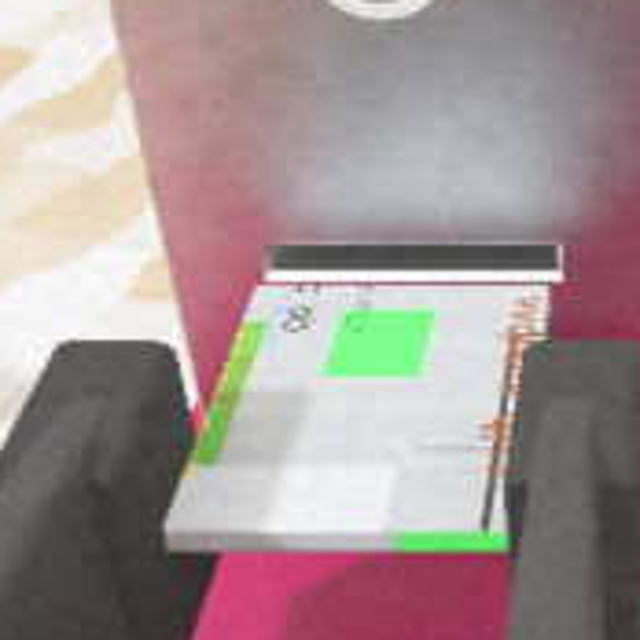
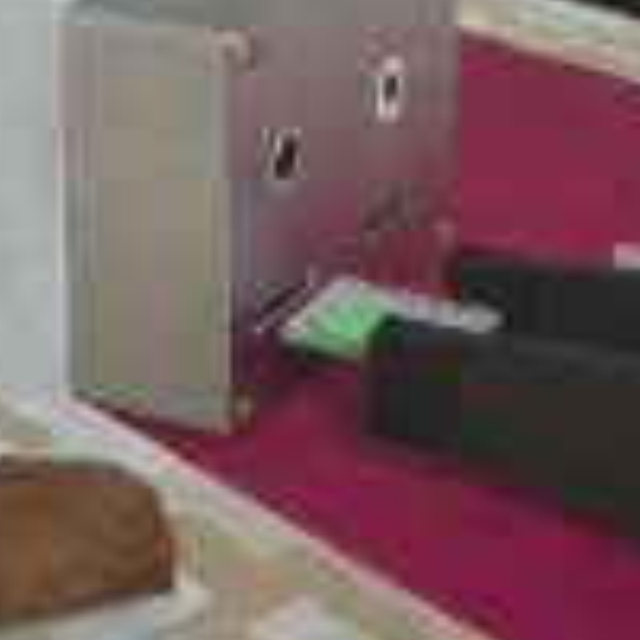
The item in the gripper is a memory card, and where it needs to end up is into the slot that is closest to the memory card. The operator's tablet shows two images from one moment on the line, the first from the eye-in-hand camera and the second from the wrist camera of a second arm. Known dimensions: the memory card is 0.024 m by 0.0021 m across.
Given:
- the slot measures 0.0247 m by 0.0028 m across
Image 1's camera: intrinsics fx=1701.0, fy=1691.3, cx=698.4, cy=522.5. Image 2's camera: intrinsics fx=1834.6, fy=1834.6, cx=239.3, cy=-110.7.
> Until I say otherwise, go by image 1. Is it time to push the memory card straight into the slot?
Yes. It's lined up and straight, so slide it straight in.
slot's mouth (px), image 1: (412, 261)
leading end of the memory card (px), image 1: (404, 295)
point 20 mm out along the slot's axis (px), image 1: (377, 395)
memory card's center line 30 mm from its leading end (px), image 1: (346, 523)
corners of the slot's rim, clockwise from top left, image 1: (264, 247), (556, 247), (558, 275), (269, 275)
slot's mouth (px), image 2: (286, 298)
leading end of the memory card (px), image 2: (310, 305)
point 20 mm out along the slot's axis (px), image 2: (384, 322)
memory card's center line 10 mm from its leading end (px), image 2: (359, 317)
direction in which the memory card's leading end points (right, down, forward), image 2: [-0.87, -0.11, 0.48]
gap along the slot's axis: 5 mm
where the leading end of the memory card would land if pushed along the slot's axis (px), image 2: (286, 299)
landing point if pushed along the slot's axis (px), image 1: (412, 264)
